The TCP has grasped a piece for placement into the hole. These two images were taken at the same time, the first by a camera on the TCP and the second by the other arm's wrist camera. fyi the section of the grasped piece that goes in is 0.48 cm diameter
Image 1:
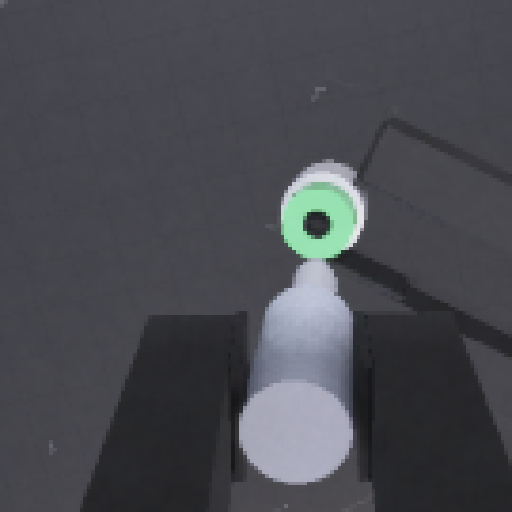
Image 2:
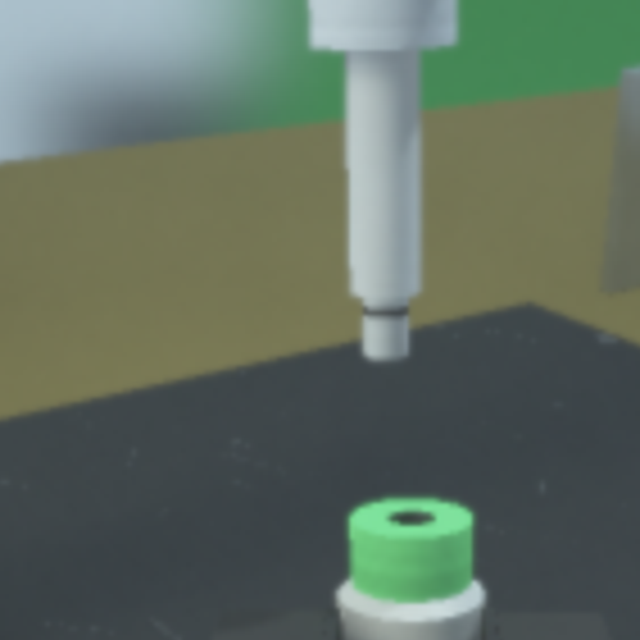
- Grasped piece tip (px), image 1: (315, 269)
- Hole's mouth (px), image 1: (317, 224)
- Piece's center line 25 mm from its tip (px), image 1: (309, 316)
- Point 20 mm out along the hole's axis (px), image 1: (305, 248)
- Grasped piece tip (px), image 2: (386, 353)
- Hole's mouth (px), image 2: (411, 517)
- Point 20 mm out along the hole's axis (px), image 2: (412, 341)
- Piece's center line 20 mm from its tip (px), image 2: (384, 156)
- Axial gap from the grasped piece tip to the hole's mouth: 19.4 mm
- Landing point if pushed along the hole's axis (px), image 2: (386, 527)
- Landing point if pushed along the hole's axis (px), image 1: (326, 244)
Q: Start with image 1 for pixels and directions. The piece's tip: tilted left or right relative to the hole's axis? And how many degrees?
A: 4.1 degrees left
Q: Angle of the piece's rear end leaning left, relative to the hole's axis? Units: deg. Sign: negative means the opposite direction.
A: -4.1
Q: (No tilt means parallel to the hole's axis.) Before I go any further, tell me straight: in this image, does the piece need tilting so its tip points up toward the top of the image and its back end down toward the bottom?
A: No
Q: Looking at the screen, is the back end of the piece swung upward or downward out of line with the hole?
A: downward
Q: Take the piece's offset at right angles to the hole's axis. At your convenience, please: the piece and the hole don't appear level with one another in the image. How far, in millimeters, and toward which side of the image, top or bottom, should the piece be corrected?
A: Toward the top, 3.9 mm
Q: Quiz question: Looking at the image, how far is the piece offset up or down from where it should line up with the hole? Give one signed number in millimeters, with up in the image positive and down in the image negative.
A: -3.9 mm
